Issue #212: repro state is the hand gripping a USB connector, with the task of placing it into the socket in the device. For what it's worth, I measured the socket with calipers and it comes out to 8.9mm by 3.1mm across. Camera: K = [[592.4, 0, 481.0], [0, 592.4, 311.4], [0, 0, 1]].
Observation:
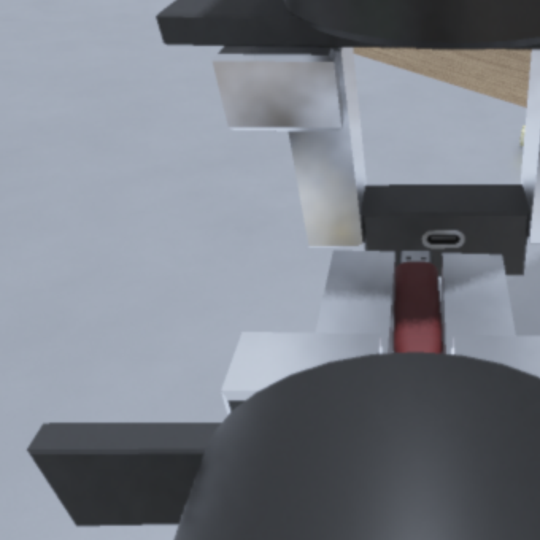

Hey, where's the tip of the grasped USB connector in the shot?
(415, 254)

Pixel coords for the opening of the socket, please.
(443, 239)

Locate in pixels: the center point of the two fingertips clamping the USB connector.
(418, 289)

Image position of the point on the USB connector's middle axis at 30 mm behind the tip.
(418, 337)

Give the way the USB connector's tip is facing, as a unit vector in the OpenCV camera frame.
[-0.10, -0.67, 0.73]

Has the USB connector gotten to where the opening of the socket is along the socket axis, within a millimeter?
No

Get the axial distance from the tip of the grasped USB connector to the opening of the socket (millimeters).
7.8 mm

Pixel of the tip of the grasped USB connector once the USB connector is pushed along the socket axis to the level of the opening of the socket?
(416, 237)

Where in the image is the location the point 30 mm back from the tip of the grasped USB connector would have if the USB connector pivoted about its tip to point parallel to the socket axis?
(415, 332)

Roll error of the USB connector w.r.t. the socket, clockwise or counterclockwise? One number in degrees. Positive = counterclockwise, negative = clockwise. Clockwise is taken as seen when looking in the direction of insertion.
-3

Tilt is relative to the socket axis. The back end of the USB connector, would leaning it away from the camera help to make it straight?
No

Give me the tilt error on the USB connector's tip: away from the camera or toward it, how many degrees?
Toward the camera, 3°

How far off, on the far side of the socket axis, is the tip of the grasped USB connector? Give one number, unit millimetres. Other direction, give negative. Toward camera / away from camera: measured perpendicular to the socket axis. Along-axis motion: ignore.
-0.6

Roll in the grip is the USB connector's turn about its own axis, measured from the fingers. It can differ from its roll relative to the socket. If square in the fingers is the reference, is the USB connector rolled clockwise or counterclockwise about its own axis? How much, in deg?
0 degrees

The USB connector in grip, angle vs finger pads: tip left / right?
Left

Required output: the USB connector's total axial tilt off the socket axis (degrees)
3 degrees

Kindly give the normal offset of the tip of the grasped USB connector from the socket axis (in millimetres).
7.2 mm
